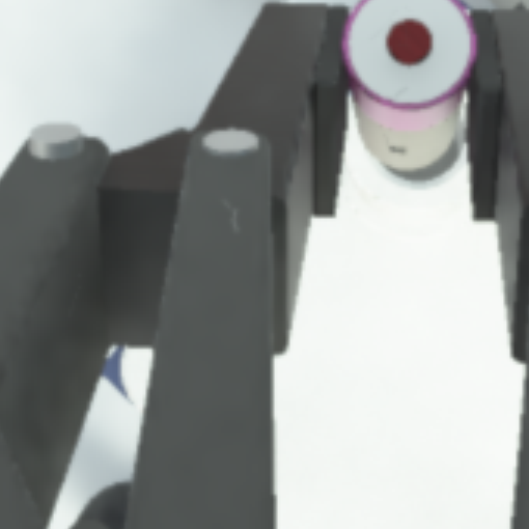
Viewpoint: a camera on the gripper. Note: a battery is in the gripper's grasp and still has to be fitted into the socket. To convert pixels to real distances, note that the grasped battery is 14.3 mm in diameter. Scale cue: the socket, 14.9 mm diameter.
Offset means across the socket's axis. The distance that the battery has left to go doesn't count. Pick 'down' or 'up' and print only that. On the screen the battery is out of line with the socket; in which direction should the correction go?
up
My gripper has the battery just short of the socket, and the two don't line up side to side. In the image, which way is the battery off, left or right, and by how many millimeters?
Left, 1.9 mm
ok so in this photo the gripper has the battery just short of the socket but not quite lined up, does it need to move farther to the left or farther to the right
farther to the right
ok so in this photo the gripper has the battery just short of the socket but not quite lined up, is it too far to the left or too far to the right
too far to the left
